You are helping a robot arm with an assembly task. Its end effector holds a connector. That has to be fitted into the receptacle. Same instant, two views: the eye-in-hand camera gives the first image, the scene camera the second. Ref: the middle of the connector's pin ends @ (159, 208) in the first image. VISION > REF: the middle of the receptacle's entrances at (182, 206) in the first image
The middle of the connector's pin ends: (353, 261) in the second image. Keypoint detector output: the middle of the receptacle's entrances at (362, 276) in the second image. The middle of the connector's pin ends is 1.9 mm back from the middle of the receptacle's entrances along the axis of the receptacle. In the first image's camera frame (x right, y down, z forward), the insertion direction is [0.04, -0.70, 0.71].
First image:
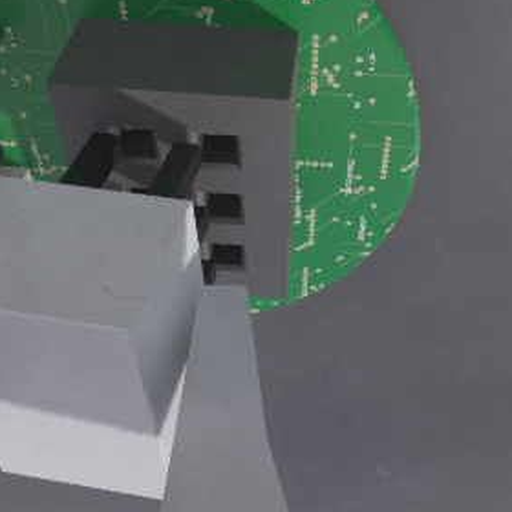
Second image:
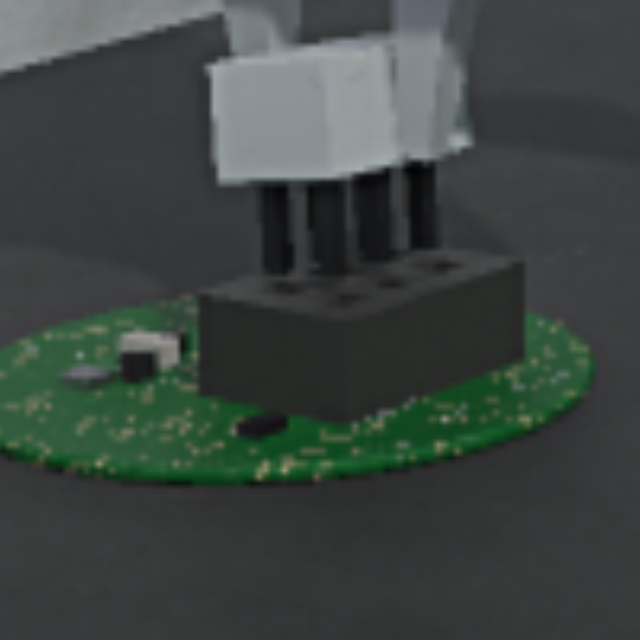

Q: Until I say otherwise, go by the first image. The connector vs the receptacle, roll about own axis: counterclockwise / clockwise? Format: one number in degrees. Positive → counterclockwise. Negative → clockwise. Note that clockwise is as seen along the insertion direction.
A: 2.5
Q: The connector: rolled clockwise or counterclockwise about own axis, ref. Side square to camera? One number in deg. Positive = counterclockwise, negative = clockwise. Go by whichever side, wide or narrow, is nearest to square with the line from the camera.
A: 26.6
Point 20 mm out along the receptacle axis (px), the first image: (155, 311)
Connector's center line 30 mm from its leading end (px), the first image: (76, 373)
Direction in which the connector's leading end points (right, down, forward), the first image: [0.16, -0.65, 0.74]
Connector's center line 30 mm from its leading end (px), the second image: (339, 80)
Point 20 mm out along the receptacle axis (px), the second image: (361, 157)
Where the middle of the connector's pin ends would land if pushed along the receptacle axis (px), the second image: (353, 272)
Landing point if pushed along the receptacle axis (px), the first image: (162, 199)
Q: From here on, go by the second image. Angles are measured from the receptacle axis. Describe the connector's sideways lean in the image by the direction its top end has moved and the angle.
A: Left, 3.8°
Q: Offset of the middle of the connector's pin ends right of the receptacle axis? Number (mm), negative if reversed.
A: -2
